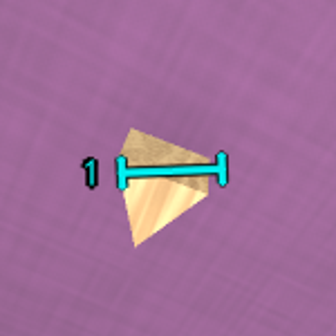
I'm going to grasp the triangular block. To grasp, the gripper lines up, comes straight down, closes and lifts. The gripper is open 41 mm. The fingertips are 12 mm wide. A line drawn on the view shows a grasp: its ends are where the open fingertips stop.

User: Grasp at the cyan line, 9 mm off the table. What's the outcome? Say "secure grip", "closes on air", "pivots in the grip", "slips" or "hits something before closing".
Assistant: secure grip
